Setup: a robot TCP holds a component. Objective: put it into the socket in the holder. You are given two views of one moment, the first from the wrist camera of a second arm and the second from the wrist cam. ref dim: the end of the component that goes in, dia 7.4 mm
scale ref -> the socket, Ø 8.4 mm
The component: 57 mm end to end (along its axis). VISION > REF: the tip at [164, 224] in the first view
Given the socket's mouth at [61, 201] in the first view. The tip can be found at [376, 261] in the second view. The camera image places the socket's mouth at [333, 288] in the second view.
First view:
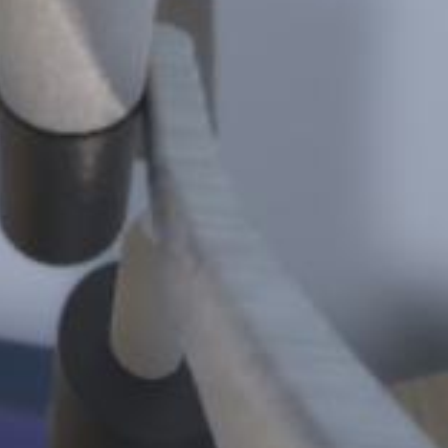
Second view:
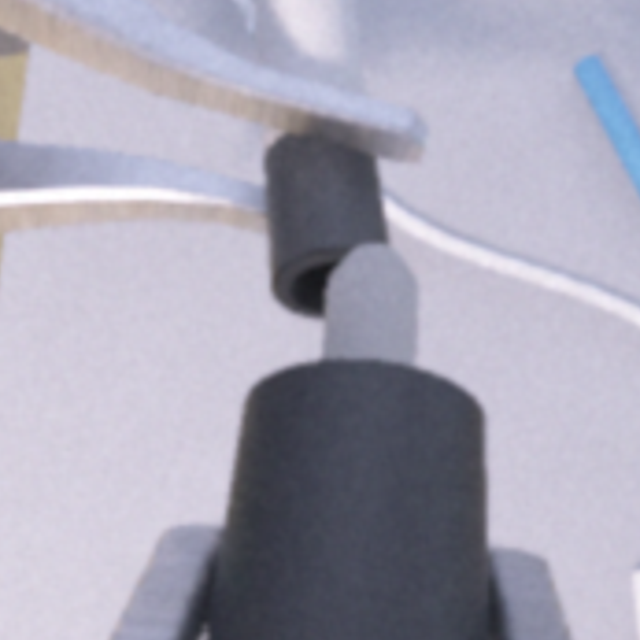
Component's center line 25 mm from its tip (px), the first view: [135, 410]
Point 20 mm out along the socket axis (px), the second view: [355, 489]
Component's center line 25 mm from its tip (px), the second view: [353, 558]
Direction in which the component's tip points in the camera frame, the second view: [0.07, -0.82, 0.57]
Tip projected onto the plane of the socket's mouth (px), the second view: [370, 224]
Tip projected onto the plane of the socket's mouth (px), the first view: [169, 197]
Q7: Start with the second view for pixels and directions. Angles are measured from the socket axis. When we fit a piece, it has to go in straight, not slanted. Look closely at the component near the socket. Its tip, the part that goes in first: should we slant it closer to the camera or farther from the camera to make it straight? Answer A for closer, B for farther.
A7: A
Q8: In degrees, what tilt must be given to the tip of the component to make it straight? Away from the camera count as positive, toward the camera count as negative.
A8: -2°
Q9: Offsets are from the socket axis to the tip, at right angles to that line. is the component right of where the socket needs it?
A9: yes
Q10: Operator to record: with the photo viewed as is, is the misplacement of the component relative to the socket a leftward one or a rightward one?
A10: Rightward
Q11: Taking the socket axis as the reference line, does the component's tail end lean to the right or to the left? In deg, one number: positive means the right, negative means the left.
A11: -10
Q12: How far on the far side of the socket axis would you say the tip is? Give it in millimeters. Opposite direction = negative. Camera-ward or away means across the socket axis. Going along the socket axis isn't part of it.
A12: -9.0
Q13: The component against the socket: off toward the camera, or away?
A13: toward the camera
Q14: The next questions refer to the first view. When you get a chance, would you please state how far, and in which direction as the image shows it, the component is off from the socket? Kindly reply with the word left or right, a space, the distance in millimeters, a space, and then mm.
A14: right 9.6 mm
